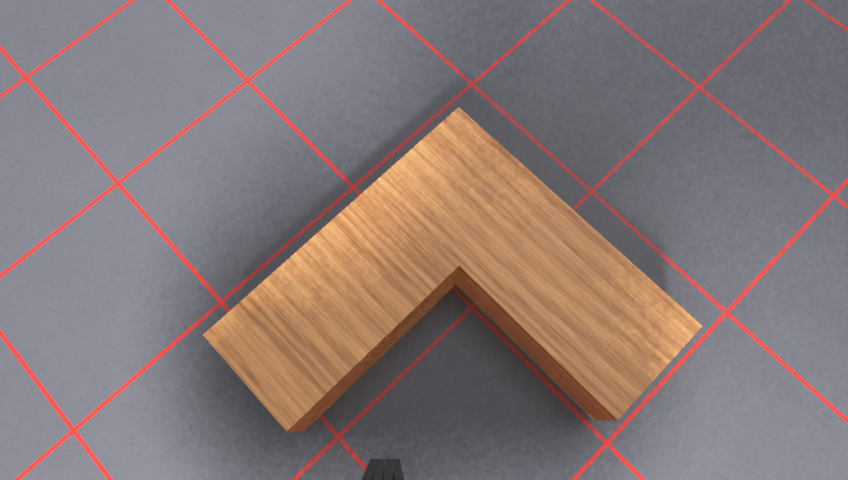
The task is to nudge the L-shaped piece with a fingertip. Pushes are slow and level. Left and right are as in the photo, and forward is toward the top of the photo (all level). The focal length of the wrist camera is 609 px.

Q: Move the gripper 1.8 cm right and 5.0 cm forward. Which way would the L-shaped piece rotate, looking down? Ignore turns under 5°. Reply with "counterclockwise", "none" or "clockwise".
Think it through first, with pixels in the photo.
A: The push goes from [385, 469] to [462, 249].
In the photo, it goes mostly up.
The center of mass is at [450, 280].
The push's line passes through the center of mass.
Pushing up, through the center of mass, slides it with almost no turn.
Answer: none

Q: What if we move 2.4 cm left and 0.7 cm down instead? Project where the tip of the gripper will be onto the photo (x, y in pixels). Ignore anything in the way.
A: [283, 466]
